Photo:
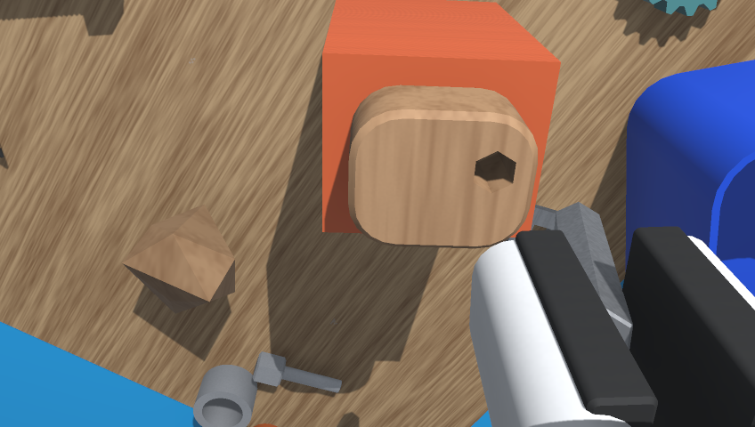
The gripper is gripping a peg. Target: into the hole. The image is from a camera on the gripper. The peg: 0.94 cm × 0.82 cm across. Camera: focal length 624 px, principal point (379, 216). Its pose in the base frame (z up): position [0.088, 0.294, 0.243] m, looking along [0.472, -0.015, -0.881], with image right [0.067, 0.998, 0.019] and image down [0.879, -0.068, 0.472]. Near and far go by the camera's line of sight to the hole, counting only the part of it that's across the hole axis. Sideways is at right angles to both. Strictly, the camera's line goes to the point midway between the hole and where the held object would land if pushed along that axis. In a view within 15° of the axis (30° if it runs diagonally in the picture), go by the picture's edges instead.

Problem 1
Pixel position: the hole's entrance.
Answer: (494, 172)
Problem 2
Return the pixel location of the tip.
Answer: (576, 223)
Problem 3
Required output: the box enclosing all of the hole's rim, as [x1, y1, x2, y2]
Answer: [473, 152, 515, 192]
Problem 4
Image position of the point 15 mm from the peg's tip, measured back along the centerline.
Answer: (581, 253)
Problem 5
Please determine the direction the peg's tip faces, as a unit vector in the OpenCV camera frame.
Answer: [0.22, -0.34, 0.92]
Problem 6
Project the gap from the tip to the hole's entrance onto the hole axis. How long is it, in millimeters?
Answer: 26 mm
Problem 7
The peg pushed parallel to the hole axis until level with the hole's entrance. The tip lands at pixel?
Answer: (542, 169)
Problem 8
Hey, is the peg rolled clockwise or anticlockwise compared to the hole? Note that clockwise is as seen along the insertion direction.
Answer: Anticlockwise
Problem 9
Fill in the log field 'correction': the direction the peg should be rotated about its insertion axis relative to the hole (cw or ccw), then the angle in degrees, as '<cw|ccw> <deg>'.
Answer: cw 4
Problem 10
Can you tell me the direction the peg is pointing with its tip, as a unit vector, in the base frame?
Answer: [0.15, 0.23, -0.96]
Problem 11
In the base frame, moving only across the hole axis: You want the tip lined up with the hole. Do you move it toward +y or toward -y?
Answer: -y
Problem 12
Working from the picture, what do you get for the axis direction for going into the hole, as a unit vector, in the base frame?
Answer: [0.00, 0.00, -1.00]
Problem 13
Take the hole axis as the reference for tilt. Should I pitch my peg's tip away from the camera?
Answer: No.
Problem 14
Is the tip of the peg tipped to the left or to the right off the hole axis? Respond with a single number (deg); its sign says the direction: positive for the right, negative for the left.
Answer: 8
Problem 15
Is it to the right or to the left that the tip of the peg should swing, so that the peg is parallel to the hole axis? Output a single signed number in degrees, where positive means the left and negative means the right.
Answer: 8
